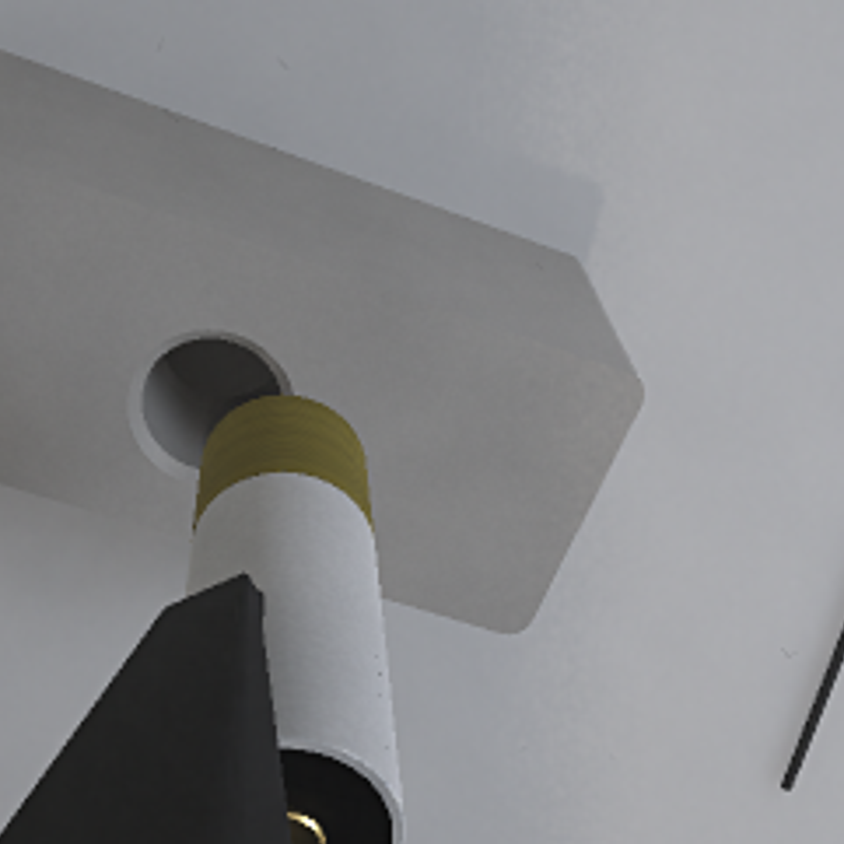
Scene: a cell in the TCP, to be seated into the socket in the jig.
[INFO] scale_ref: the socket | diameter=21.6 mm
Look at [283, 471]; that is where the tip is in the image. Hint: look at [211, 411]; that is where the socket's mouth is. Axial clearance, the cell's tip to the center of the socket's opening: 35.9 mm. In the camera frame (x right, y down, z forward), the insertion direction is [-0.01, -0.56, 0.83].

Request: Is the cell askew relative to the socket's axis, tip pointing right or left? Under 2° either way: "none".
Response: none
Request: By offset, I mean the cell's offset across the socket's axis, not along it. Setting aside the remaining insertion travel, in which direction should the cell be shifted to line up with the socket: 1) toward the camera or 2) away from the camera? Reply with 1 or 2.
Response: 2
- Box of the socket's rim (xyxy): [140, 342, 283, 476]
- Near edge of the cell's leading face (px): [292, 394]
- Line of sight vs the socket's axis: 24°
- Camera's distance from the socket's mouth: 21.3 cm
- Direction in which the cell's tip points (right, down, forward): [-0.03, -0.57, 0.82]
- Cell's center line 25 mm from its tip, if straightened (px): [279, 569]
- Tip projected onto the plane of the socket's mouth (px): [287, 364]
